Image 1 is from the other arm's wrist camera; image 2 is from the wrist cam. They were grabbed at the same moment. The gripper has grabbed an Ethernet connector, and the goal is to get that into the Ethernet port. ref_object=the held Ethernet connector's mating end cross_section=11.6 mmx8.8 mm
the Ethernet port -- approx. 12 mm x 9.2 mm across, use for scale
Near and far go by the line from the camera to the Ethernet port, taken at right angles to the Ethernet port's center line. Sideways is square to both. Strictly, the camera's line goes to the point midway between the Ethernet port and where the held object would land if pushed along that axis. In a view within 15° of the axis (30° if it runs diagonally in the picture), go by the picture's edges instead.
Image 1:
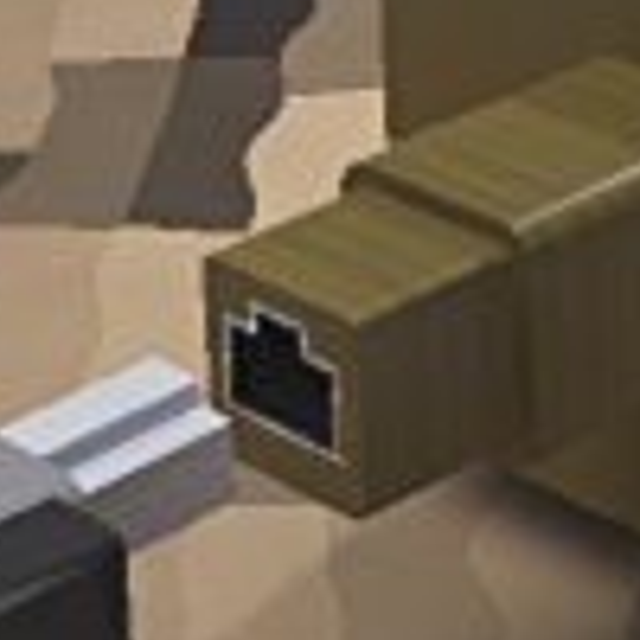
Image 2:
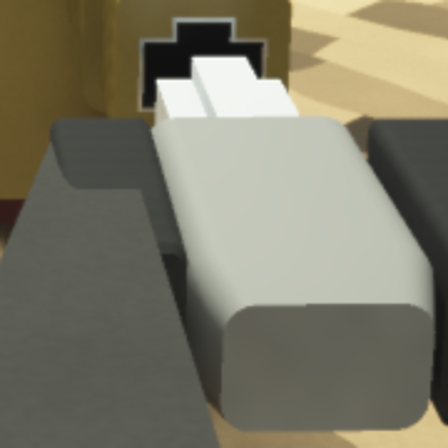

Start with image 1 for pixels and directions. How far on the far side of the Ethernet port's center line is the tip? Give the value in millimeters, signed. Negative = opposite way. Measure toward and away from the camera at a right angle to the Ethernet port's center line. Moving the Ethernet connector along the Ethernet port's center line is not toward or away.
+0.1
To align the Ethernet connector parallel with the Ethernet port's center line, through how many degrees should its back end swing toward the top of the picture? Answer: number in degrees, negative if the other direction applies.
+1
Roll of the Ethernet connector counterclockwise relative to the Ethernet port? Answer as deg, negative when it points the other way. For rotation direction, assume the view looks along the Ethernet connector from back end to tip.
0
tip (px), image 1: [183, 433]
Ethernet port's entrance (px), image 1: [281, 387]
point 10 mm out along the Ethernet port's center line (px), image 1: [178, 435]
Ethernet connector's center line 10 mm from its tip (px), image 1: [77, 486]
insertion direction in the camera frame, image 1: [0.71, -0.25, 0.65]
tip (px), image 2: [216, 111]
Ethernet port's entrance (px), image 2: [202, 75]
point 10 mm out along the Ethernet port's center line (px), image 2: [217, 112]
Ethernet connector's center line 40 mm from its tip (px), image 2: [310, 329]
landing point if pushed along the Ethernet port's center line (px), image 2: [201, 75]
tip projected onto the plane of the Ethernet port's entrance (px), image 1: [281, 387]
